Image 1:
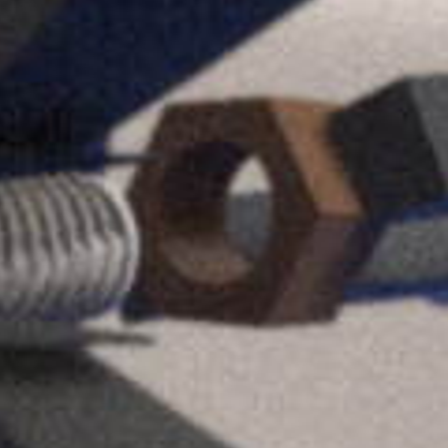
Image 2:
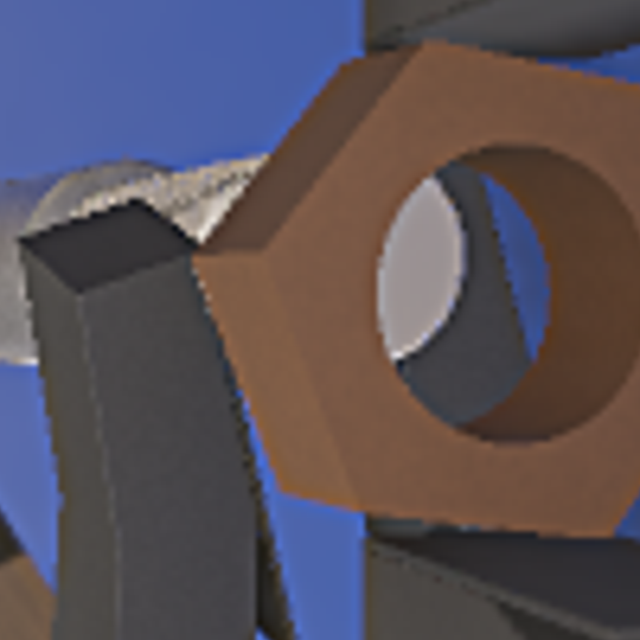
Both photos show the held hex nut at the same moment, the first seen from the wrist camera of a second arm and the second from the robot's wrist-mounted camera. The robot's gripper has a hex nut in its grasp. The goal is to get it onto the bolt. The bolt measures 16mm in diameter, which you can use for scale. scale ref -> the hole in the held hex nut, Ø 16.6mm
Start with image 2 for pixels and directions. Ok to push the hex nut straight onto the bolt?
No. Shift the hex nut 3 mm up in the image and 3 mm farther from the camera. Then guide it straight on.
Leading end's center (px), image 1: [211, 211]
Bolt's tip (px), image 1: [85, 248]
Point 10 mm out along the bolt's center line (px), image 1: [148, 247]
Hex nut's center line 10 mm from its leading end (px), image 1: [264, 212]
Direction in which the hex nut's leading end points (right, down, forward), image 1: [-0.78, 0.01, -0.63]
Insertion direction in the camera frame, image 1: [-0.78, 0.01, -0.63]
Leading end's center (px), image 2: [425, 294]
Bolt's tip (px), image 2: [364, 254]
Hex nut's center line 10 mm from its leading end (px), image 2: [492, 294]
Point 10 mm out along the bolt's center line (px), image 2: [419, 251]
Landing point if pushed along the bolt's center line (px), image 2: [319, 294]
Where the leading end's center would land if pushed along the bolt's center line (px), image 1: [95, 210]
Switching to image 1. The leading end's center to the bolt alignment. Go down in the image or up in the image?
Down
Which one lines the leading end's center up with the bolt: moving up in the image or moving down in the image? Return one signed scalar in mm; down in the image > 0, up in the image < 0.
4
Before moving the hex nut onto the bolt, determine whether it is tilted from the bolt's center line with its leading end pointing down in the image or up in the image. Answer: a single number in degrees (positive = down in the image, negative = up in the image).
0
